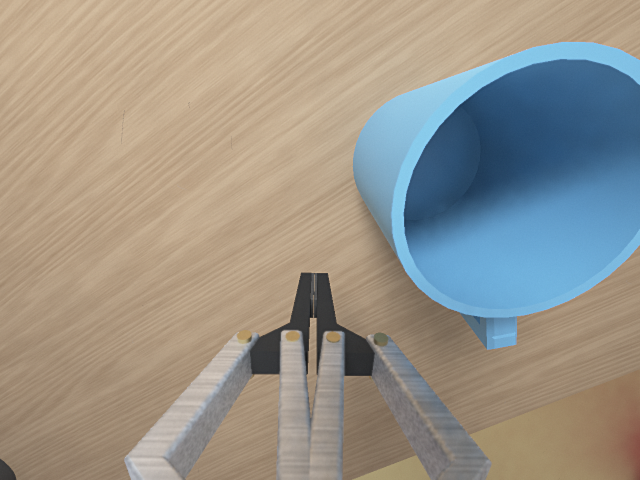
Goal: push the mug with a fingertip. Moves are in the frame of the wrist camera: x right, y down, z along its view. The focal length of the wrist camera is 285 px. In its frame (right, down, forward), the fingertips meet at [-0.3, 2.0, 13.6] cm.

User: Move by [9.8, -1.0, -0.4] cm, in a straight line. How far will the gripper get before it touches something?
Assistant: About 3.4 cm

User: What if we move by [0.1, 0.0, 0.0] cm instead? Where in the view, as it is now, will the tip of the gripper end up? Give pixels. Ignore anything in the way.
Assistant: [315, 281]

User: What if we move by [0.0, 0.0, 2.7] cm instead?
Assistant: [315, 274]

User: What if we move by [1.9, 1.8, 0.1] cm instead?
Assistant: [354, 319]

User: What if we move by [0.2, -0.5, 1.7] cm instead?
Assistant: [319, 268]
